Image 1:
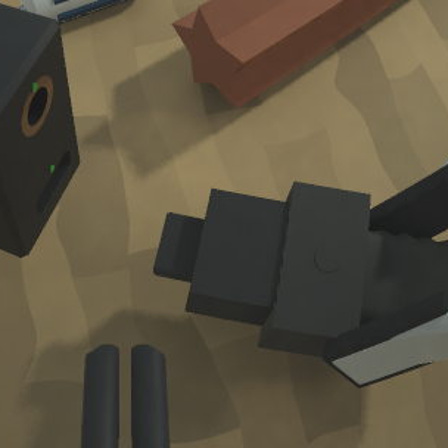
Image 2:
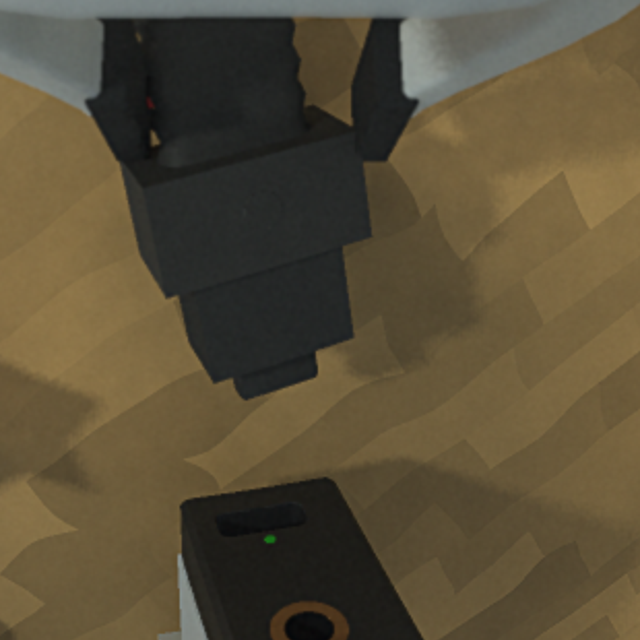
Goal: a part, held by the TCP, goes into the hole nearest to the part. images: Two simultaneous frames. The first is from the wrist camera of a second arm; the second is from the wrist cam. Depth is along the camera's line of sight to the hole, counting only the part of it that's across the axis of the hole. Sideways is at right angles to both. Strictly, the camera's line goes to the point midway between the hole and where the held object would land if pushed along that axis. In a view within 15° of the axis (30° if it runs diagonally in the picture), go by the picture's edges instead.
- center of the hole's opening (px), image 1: [54, 182]
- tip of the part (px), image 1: [160, 242]
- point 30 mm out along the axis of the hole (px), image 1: [162, 221]
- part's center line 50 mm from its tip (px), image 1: [354, 278]
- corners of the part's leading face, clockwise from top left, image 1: [167, 211], [166, 219], [152, 274], [153, 267]
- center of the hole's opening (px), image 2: [261, 519]
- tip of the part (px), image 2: [277, 383]
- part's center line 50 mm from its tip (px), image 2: [235, 142]
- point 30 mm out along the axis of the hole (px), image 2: [263, 401]
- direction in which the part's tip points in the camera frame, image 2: [0.16, 0.94, 0.32]
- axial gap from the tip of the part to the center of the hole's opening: 31 mm
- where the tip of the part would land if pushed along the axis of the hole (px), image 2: [273, 504]
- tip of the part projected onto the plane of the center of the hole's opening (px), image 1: [49, 202]

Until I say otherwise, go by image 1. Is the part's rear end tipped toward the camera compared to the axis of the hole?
no

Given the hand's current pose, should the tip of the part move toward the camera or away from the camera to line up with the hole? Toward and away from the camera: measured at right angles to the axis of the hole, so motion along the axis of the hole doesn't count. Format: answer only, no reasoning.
toward

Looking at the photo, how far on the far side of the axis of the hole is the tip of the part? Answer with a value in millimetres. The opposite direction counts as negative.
+2

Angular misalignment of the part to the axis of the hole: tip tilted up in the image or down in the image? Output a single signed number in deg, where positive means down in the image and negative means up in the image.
+7

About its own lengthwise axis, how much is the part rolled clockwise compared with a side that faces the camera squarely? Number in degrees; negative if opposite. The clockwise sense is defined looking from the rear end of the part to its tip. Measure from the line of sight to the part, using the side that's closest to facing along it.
+21

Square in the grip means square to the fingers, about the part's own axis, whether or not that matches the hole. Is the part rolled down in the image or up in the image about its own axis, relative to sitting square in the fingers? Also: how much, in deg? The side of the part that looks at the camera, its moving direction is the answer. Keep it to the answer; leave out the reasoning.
down, 19°

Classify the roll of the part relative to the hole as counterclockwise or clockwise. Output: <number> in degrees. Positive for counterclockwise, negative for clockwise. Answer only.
+4
